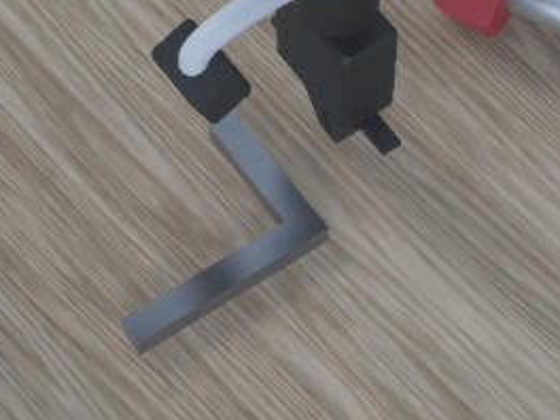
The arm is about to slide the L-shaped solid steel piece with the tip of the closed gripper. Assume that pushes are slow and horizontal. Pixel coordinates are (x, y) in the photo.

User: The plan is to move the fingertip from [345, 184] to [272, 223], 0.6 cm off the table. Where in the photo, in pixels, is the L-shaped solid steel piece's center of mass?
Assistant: [238, 237]

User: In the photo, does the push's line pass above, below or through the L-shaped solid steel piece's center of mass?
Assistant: Through it

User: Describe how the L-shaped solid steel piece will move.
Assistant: It slides along with almost no turn.
